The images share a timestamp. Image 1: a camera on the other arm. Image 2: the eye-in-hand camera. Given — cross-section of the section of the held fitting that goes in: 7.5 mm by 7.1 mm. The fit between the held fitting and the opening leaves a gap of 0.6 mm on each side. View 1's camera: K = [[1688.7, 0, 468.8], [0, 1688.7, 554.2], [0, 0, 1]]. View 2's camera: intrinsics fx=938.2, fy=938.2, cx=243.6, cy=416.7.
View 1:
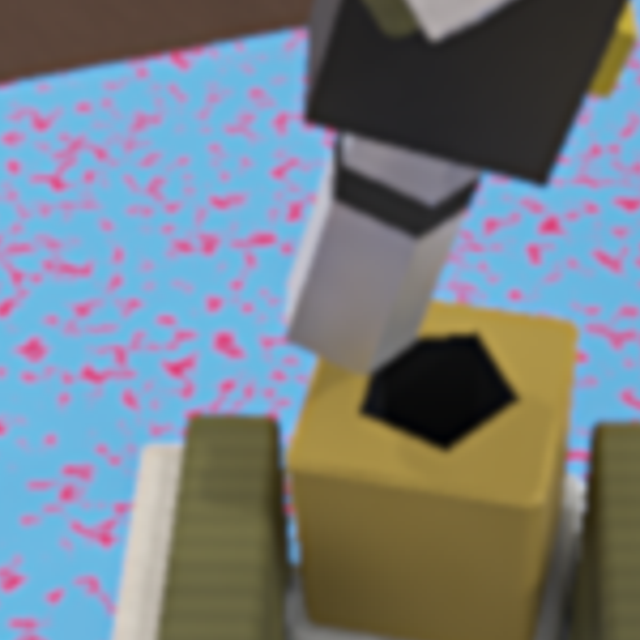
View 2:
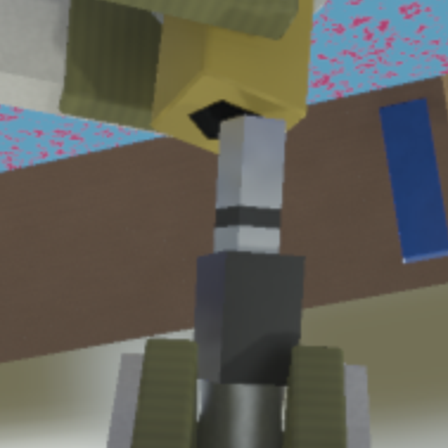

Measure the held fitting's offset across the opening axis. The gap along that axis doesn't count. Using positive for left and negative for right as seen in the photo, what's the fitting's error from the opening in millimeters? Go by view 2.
-3.3 mm
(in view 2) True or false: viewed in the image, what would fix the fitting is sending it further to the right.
False
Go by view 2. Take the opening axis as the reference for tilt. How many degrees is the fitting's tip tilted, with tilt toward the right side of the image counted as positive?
-2°
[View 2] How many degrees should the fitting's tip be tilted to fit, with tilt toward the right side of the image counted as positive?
2°
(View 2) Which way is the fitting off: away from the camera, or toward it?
toward
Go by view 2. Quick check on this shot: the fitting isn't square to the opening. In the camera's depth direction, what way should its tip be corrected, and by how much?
Away from the camera, 20°
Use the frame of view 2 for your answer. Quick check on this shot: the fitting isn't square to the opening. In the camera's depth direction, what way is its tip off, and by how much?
Toward the camera, 20°
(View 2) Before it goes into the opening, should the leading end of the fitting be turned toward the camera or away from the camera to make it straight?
away
